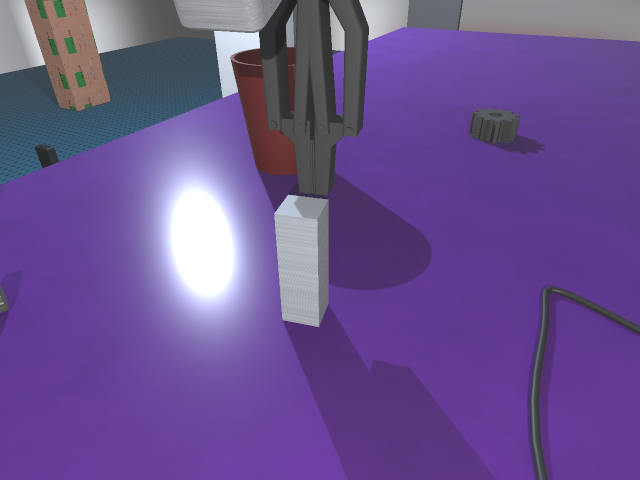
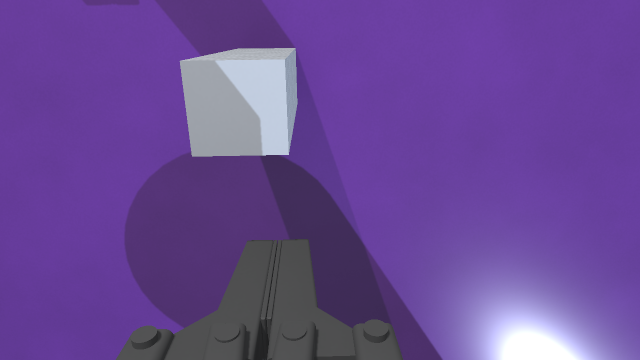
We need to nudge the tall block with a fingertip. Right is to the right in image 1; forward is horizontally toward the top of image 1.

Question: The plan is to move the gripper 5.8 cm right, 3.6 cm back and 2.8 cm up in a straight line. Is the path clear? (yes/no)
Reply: yes
